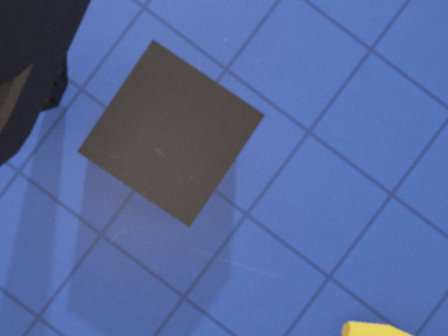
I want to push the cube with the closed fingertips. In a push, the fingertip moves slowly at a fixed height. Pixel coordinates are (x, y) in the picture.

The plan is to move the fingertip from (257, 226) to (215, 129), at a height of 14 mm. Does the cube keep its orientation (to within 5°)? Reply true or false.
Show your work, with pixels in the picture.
In the picture, it goes mostly up.
The center of mass is at (166, 138).
The push's line passes right of the center of mass.
Pushing up, right of the center of mass, turns it counterclockwise.
Answer: false
